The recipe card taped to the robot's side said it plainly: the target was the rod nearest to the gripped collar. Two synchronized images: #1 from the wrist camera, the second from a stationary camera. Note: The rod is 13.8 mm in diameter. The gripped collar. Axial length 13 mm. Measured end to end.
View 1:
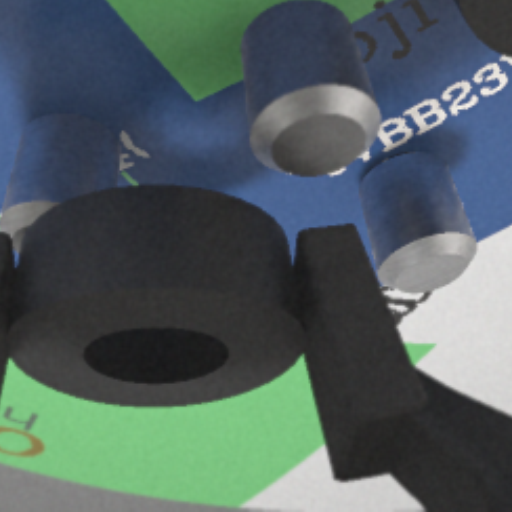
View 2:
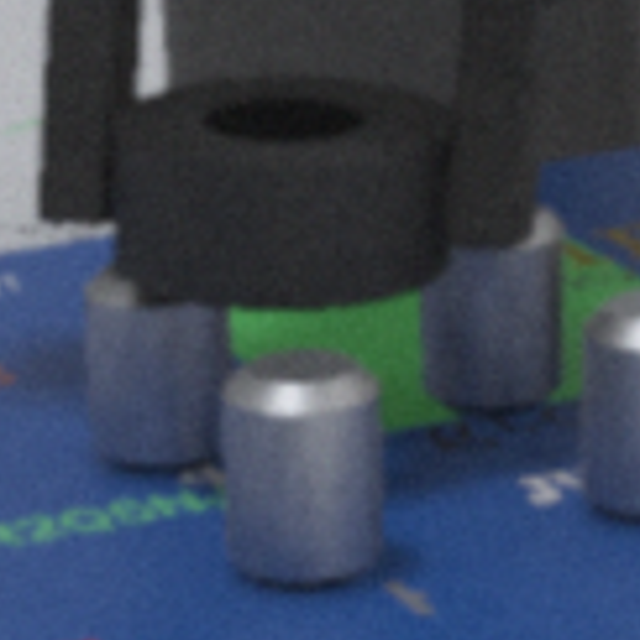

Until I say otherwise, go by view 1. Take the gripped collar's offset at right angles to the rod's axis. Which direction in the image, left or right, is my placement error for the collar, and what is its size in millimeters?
Right, 12.0 mm

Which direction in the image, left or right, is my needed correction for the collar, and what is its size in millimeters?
Left, 12.0 mm

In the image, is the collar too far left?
No

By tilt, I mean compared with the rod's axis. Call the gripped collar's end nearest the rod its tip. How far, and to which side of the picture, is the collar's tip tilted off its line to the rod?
3° to the left
